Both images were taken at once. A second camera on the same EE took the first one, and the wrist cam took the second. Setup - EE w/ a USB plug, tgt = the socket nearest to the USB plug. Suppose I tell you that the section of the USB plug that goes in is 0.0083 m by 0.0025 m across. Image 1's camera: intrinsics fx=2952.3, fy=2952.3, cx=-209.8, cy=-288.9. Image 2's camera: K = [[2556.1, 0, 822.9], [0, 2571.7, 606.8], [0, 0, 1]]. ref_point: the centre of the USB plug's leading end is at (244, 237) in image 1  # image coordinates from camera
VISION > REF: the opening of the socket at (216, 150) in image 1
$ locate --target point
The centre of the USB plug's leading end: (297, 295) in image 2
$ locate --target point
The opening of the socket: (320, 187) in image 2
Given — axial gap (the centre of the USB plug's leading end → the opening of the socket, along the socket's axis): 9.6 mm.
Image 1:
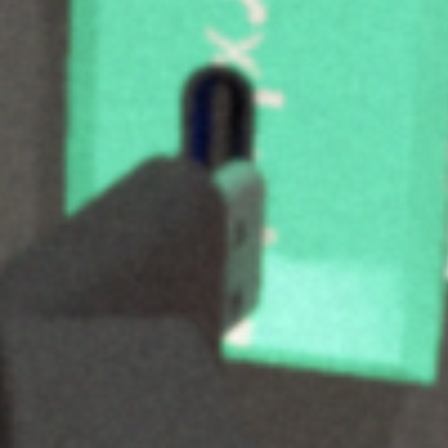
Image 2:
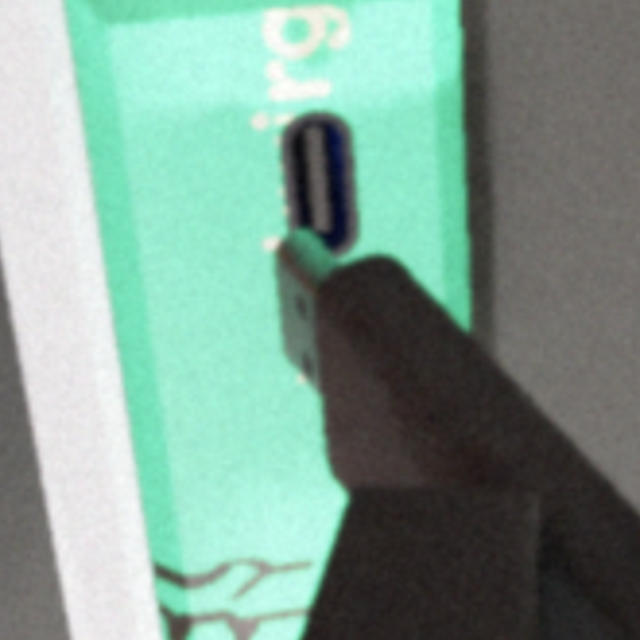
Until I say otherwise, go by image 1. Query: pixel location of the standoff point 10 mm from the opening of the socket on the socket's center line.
(187, 230)

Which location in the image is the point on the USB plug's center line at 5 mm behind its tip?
(198, 274)

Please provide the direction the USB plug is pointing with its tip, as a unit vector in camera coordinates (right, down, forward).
[0.56, -0.22, 0.80]

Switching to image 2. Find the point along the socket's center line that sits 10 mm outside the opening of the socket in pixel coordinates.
(351, 295)

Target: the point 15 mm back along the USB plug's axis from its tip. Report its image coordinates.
(440, 456)

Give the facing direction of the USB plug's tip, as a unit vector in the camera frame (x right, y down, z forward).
[-0.58, -0.58, 0.57]

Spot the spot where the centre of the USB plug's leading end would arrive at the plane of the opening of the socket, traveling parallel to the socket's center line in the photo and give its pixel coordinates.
(269, 191)

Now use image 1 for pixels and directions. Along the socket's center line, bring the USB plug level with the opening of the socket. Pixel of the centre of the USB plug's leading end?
(269, 159)

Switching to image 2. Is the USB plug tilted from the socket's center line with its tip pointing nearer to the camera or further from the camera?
Nearer

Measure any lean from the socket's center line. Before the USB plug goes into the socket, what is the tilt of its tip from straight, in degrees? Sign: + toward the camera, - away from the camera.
+3°

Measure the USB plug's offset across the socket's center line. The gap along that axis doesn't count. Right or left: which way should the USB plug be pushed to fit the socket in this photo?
It should be pushed to the right.

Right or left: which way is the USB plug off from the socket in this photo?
It's off to the left.

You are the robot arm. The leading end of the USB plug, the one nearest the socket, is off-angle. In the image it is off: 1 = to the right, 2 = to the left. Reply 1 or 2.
2

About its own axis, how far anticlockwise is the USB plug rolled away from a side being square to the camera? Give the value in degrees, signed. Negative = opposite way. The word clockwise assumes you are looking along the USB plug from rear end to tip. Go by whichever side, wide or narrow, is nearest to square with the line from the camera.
-29
